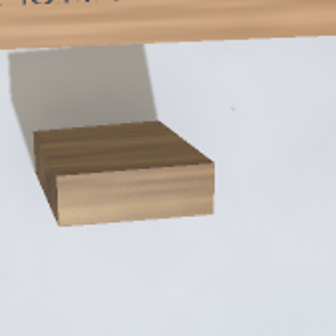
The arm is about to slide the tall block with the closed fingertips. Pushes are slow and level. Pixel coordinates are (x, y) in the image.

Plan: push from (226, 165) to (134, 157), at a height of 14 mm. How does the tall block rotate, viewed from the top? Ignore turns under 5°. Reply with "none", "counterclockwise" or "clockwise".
none

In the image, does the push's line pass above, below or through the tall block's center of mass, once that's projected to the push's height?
Through it
